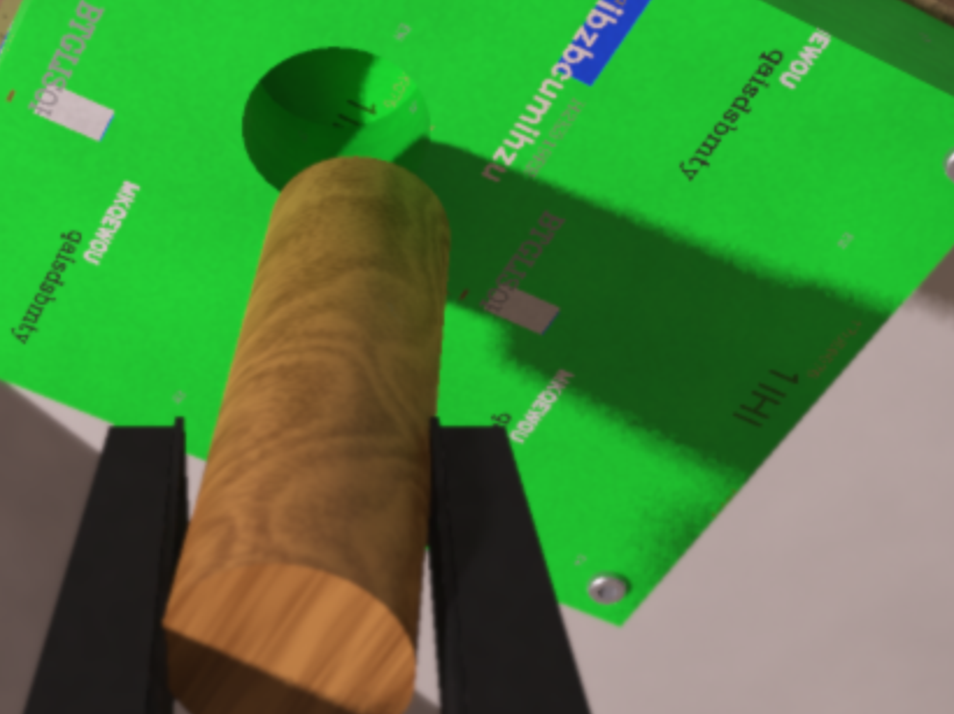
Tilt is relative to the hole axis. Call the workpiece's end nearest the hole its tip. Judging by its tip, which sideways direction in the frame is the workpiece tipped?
Right

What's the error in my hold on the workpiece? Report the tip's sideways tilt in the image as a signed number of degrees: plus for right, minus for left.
5°

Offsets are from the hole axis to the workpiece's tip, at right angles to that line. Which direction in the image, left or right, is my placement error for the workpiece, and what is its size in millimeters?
Right, 3 mm

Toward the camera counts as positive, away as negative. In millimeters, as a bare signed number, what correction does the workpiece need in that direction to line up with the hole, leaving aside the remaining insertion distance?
7

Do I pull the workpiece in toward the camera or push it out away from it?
Pull it in toward the camera, 7 mm.

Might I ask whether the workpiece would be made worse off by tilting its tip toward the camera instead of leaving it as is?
No

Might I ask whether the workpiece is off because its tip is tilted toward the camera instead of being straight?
No
